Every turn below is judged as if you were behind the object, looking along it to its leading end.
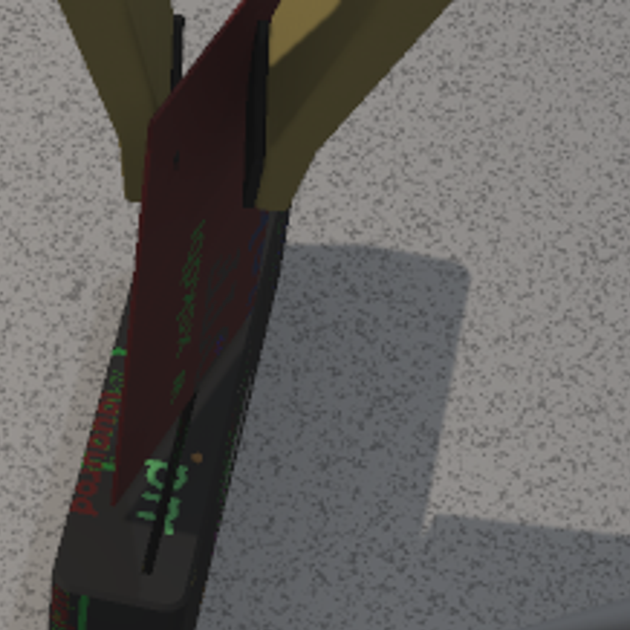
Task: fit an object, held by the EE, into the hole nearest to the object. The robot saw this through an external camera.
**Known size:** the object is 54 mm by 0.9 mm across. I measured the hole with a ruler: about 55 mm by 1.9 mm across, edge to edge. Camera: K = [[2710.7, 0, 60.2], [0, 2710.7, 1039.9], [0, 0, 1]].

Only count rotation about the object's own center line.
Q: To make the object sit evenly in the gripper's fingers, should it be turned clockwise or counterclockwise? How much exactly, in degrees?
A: 27 deg counterclockwise
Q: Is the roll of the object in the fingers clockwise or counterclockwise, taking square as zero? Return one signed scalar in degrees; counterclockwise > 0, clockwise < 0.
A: -27
